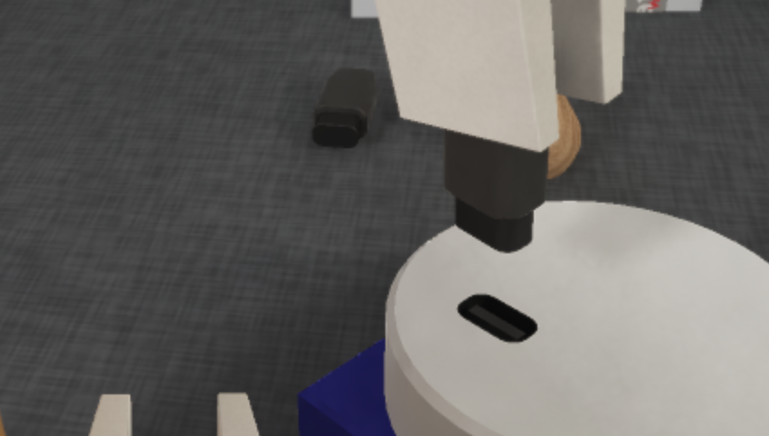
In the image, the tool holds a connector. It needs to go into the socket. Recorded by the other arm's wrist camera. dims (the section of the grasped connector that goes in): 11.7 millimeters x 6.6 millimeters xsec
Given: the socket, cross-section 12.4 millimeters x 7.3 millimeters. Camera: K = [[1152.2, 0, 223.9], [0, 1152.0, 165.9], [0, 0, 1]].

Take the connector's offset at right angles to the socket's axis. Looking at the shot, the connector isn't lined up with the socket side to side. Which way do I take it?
Right
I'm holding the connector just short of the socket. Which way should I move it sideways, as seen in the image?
Right.
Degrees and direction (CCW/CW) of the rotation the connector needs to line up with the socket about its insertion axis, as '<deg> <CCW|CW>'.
5 CCW
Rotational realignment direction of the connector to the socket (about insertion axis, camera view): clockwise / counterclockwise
counterclockwise
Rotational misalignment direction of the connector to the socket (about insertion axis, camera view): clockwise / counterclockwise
clockwise
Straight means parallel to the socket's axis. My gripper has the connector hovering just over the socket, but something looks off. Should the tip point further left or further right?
Further left.
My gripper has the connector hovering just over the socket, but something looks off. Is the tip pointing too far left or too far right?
Too far right.
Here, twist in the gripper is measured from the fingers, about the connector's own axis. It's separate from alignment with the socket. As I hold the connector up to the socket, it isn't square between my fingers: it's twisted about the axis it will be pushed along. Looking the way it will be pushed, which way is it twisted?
Clockwise
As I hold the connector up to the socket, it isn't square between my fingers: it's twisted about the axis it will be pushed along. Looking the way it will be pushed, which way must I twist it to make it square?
Counterclockwise
